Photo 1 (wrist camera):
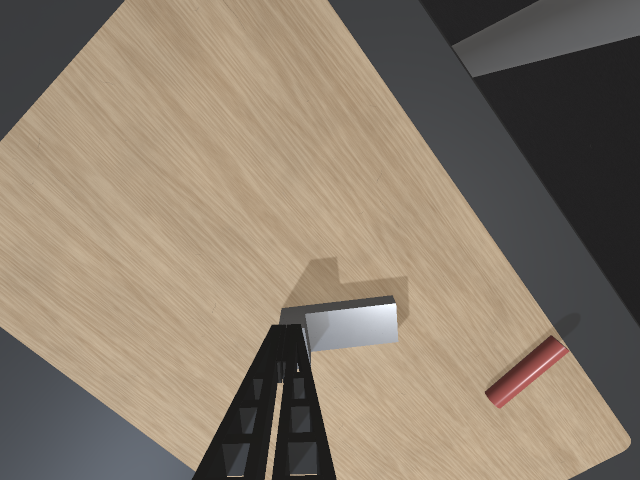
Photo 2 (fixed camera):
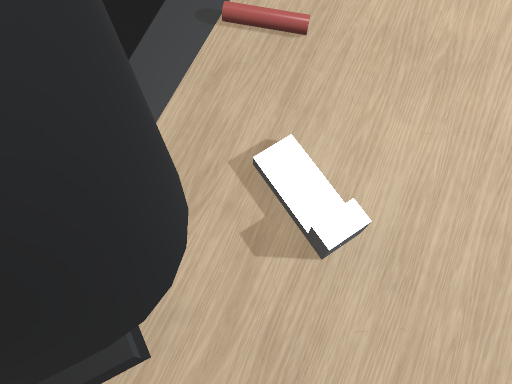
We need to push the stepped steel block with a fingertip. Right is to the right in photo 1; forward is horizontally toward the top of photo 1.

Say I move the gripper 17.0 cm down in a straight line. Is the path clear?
Yes
